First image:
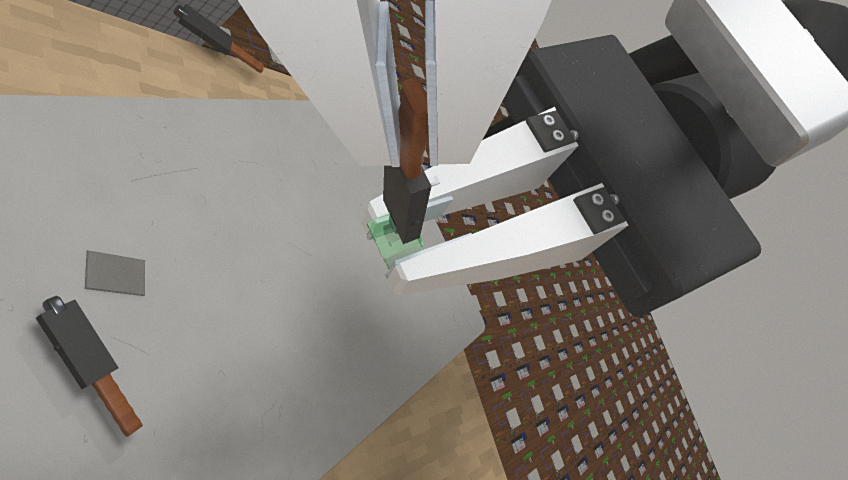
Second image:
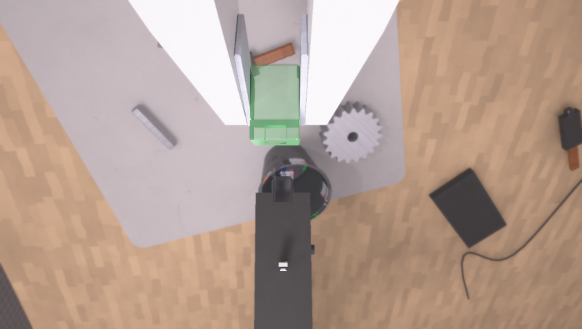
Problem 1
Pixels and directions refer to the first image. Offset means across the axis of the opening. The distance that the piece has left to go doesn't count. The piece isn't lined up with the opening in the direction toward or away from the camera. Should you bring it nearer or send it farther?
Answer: Farther
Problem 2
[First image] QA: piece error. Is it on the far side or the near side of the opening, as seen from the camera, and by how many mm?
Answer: Near side, 2.1 mm
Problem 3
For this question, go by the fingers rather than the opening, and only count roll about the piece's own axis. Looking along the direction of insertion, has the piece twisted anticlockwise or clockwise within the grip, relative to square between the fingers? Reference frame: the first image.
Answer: anticlockwise
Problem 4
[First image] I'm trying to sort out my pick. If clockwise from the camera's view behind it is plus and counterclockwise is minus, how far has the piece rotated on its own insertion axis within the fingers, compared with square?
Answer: -24°
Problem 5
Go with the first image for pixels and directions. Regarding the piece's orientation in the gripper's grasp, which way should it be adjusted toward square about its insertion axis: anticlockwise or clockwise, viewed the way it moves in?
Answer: Clockwise
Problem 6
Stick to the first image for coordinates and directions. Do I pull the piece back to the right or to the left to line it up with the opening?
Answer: left
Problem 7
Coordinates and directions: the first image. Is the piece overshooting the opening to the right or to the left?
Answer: right
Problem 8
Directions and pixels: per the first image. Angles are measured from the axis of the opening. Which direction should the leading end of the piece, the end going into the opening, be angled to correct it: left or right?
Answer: right
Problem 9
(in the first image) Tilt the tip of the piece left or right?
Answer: Right
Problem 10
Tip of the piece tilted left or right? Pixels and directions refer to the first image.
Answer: Left
